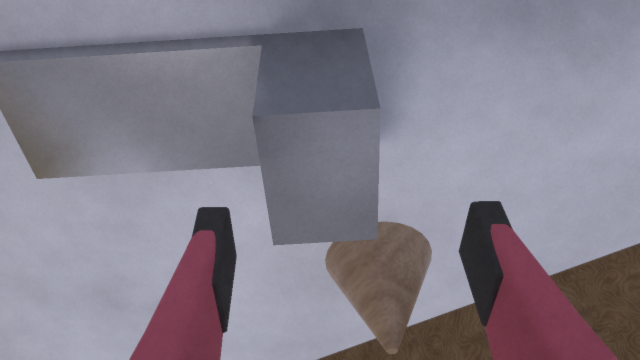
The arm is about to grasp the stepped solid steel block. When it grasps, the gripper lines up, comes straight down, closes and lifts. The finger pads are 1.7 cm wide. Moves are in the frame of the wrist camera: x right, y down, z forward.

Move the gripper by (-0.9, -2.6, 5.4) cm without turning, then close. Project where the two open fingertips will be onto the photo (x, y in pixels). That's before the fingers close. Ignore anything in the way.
(234, 146) and (399, 143)

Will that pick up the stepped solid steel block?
Yes.

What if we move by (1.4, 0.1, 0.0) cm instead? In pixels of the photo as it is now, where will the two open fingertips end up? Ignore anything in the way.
(286, 235) and (516, 230)

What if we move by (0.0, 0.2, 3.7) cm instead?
(251, 227) and (431, 223)
